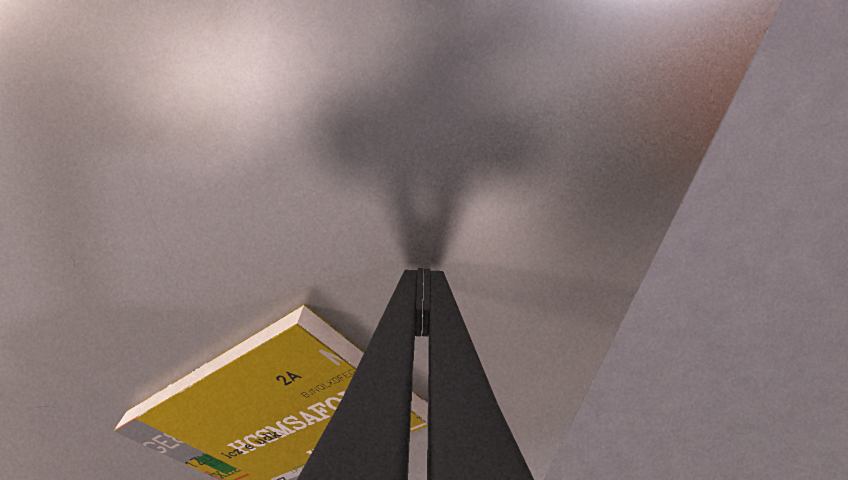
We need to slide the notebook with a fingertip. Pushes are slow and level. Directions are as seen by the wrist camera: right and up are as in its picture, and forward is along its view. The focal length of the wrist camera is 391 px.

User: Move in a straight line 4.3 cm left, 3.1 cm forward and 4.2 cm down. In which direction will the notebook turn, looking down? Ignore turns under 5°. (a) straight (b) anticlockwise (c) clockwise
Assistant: a
